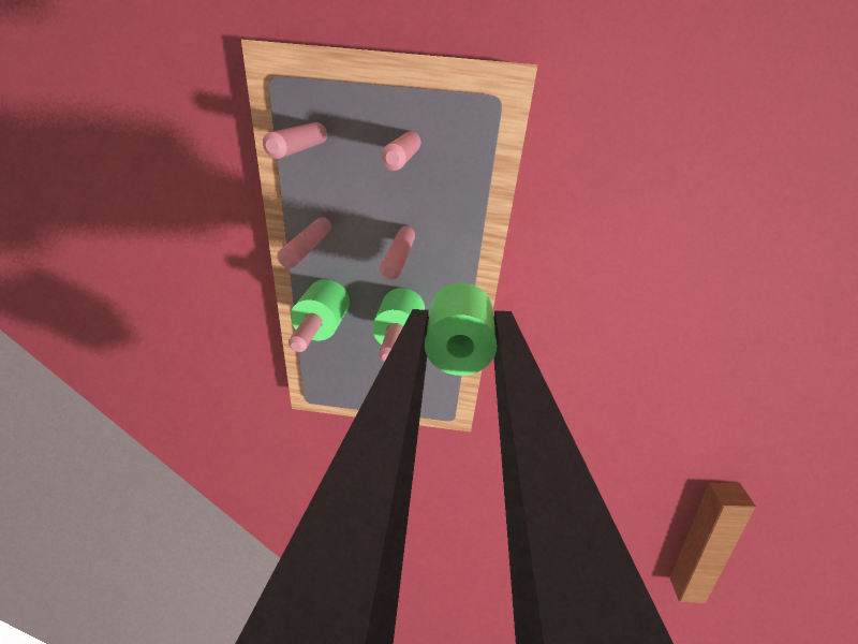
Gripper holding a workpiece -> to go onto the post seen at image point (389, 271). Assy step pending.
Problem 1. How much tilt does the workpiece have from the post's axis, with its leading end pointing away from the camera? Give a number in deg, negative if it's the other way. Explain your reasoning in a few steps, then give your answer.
If it were straight, the workpiece would be seen about 29° from end-on
It's seen about 28° from end-on
Its back end leans 29 - 28 = 1° towards the camera, so its leading end points away from the camera
So: 1
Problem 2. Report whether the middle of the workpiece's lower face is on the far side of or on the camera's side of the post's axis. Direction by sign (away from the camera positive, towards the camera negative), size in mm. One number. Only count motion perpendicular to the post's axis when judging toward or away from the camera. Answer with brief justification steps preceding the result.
Leading end at (461, 310), post at (389, 271)
Gap along the axis ≈ 6.7 mm
Pushed straight on, it lands at (462, 299)
Its miss has a component of 9.7 px away from the camera
Scale that way ≈ 3.05 px/mm
Offset = 9.7 / 3.05 = 3.2 mm
So: 3.2
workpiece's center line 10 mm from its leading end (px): (460, 328)
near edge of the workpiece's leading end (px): (470, 283)
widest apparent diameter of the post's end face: 12 px
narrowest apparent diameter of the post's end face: 10 px
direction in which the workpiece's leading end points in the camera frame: [0.09, -0.50, 0.86]
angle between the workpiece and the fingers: 3 degrees
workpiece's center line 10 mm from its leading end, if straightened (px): (460, 329)
